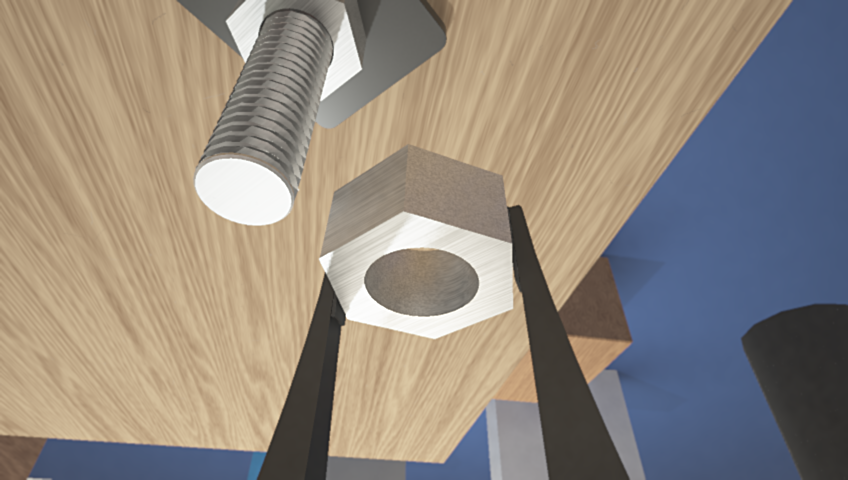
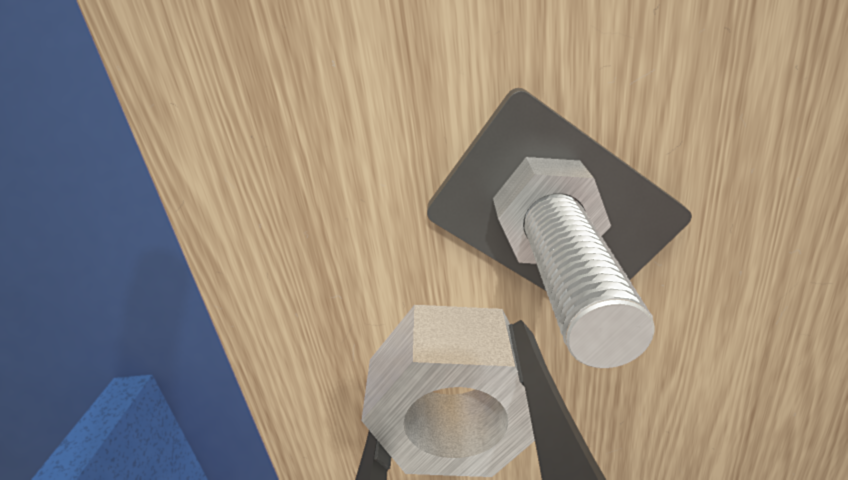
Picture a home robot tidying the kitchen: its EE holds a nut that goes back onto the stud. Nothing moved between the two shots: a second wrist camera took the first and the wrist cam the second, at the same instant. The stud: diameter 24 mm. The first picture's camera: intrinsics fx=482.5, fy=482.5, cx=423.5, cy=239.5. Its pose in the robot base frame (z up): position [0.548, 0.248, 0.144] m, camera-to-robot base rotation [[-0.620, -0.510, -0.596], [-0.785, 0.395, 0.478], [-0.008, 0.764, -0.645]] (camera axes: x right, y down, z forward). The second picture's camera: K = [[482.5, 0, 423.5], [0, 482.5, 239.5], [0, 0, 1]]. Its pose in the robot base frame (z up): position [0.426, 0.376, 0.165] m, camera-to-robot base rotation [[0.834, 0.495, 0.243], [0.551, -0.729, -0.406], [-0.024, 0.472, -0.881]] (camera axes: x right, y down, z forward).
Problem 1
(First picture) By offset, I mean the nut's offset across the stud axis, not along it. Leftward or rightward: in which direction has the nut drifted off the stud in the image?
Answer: Rightward
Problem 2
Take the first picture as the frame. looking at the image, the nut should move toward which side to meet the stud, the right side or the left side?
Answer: the left side
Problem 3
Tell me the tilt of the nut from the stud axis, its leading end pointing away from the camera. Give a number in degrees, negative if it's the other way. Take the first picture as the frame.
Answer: 2
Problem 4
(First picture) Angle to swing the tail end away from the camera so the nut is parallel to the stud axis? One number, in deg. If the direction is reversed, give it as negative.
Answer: 2
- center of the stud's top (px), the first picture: (244,194)
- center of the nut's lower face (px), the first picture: (423,217)
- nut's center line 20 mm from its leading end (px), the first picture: (421,283)
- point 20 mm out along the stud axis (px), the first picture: (220,261)
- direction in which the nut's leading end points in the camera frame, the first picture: [0.02, -0.74, 0.67]
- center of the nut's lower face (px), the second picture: (451,362)
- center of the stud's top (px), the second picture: (610,337)
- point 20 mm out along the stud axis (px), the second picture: (638,393)
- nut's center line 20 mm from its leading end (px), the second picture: (455,423)
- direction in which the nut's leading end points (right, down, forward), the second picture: [0.00, -0.50, 0.87]
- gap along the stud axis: 2 mm
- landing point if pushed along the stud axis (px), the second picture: (451,357)
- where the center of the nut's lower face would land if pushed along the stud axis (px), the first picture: (423,211)
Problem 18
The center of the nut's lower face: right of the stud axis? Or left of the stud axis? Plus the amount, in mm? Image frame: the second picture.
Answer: left, 43 mm
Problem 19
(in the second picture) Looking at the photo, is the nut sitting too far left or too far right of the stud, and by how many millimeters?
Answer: Too far left, 43 mm
